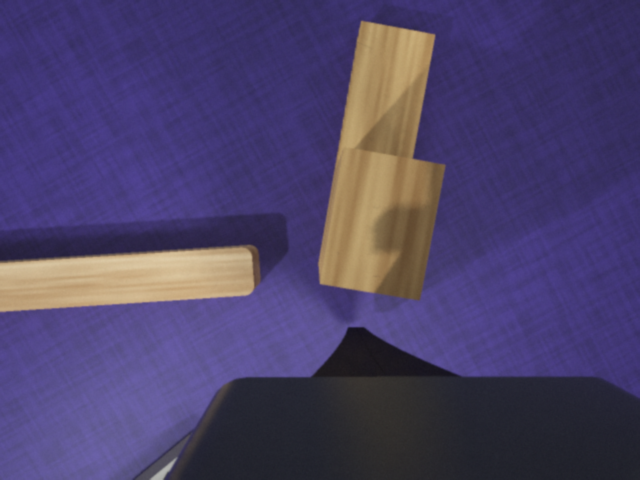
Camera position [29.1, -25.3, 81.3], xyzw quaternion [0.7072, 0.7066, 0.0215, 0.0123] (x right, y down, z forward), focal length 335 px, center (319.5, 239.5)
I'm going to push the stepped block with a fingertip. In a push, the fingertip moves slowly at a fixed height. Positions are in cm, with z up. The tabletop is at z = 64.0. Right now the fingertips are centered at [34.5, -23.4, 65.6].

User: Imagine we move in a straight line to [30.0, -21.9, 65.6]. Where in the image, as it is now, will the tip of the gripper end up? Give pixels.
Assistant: [386, 242]

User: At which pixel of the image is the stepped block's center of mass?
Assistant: [372, 190]

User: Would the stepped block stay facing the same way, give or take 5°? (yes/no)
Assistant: no
